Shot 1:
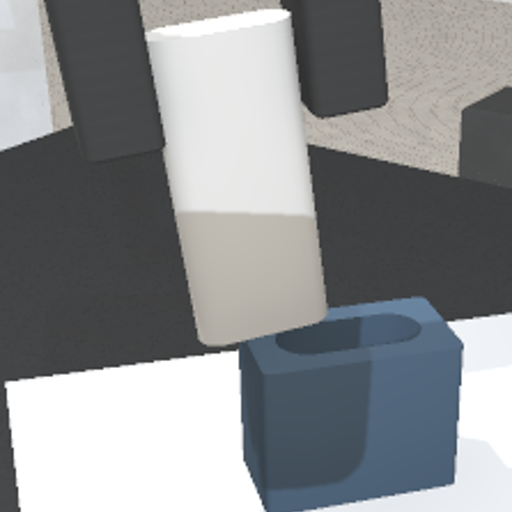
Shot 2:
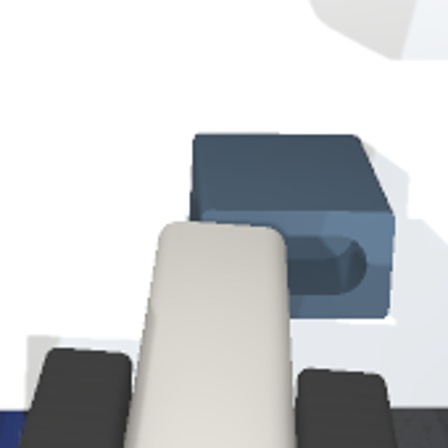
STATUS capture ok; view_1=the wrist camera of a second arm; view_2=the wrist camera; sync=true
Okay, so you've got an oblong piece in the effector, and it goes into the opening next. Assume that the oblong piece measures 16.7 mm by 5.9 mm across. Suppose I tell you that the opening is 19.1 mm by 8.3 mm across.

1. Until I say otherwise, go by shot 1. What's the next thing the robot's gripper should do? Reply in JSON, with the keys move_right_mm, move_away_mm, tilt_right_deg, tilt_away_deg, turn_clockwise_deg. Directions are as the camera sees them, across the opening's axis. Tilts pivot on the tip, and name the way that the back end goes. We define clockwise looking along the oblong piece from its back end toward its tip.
{"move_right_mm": 10.8, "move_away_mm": -0.6, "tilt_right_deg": 6, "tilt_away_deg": 2, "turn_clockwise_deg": 0}
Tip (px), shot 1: (263, 324)
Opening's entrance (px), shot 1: (348, 333)
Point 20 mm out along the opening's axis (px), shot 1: (350, 183)
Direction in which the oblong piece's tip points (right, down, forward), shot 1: [0.09, 0.85, 0.52]
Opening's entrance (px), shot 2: (296, 265)
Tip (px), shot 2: (221, 245)
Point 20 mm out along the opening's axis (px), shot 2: (324, 377)
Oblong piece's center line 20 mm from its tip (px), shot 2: (215, 355)
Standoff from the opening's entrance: 1.1 mm
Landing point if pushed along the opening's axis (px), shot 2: (220, 240)
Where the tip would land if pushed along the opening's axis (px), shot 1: (263, 331)

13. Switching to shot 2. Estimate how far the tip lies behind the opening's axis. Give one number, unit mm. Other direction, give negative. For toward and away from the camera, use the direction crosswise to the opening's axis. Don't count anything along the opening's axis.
-5.7
